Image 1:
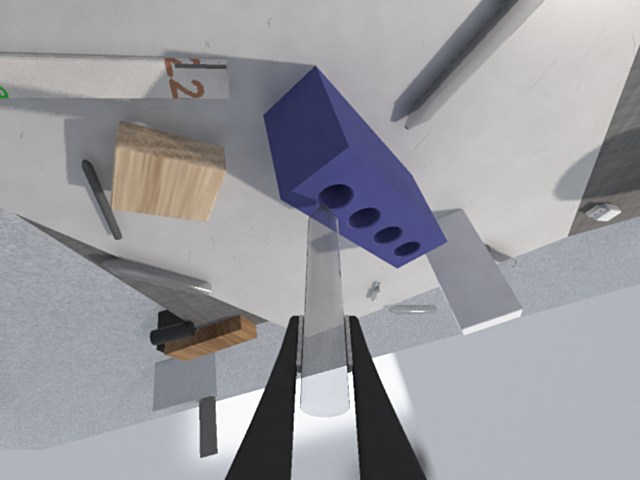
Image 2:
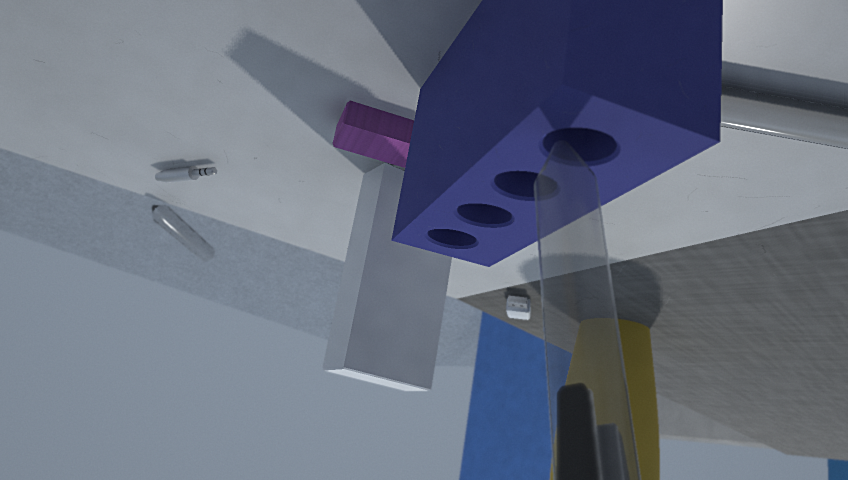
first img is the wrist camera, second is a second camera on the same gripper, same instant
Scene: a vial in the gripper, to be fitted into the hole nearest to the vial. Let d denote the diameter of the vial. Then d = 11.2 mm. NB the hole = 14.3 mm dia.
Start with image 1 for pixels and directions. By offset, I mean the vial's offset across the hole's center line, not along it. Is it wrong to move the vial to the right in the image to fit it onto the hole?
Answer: No

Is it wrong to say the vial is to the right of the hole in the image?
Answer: Yes

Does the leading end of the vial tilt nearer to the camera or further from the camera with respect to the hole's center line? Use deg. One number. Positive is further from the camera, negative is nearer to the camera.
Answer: +17

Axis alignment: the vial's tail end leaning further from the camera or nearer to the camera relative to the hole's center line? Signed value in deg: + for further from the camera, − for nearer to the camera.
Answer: -17

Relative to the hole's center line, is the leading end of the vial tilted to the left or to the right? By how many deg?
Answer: Right, 9°

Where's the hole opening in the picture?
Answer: (335, 198)

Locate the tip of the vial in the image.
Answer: (322, 207)

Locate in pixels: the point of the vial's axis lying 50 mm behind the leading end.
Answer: (323, 310)

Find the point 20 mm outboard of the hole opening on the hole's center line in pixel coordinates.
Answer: (348, 238)

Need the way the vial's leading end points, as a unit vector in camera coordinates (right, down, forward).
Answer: [0.00, -0.66, 0.75]

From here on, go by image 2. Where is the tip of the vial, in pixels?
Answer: (561, 145)

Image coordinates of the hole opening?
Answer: (578, 148)

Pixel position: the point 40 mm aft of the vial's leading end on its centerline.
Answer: (580, 329)

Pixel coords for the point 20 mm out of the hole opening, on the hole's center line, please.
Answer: (569, 243)

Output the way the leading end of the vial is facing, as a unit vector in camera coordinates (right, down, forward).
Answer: [0.05, -0.79, 0.61]

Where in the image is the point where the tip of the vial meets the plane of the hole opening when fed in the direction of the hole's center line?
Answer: (562, 135)

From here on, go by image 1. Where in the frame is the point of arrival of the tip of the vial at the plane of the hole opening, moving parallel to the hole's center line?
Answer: (321, 202)

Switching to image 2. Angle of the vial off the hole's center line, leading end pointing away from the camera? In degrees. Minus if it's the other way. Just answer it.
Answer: +17

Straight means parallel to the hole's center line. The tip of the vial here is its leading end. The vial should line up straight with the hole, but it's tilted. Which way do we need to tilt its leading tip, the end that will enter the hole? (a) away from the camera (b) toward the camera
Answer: b
